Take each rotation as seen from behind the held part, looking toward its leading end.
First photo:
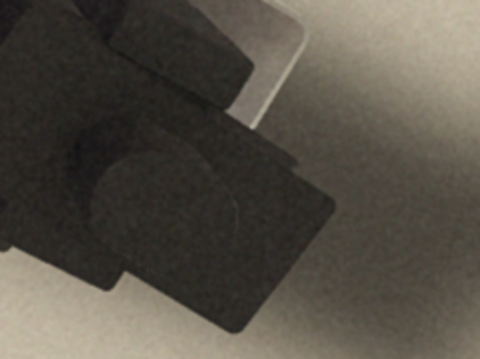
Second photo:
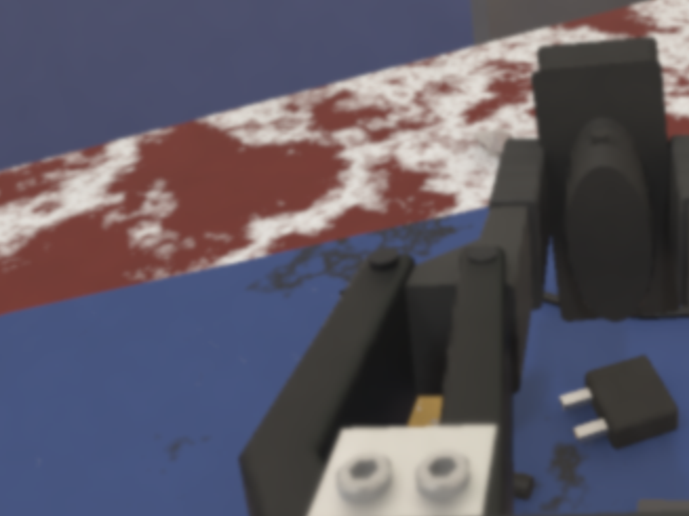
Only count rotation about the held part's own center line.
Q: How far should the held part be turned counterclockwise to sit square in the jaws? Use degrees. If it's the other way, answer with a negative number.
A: -4
